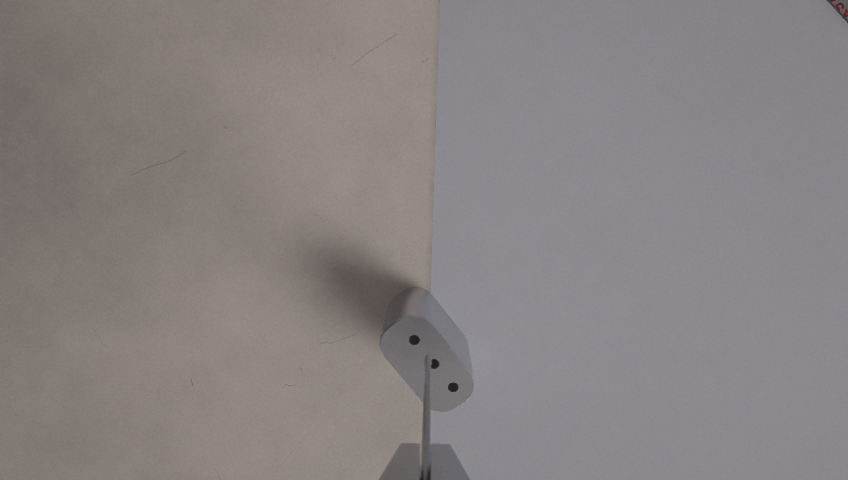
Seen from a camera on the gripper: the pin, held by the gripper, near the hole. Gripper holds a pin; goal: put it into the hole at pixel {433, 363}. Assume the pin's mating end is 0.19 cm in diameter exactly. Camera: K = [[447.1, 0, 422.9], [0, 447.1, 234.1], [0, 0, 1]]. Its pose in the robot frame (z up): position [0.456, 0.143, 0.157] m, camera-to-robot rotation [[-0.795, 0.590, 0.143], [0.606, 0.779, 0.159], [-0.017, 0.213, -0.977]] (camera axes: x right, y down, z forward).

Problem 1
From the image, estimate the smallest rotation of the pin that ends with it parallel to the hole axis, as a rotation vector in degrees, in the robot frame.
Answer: [0, 0, 0]
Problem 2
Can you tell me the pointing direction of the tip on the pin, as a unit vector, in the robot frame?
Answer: [0.00, 0.00, -1.00]
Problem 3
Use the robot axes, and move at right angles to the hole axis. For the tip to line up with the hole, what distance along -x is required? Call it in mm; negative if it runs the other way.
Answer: -3.5
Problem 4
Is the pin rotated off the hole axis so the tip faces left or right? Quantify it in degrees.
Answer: 0°
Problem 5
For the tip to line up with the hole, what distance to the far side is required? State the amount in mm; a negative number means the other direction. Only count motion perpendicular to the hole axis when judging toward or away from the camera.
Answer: 8.2
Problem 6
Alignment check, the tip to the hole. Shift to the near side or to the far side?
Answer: Far side
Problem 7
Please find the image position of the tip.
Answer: [428, 353]
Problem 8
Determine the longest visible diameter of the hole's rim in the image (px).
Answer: 11 px
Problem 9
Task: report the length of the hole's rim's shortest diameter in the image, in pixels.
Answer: 10 px
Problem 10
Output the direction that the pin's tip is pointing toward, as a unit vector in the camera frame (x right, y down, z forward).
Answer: [0.02, -0.21, 0.98]
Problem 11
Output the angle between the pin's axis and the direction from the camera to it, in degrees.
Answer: 27°
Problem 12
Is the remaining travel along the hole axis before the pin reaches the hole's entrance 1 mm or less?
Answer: No
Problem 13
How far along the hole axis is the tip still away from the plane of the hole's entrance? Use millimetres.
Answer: 9.1 mm
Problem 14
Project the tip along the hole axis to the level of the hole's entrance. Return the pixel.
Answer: [428, 339]
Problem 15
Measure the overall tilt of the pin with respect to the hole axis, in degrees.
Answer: 0°
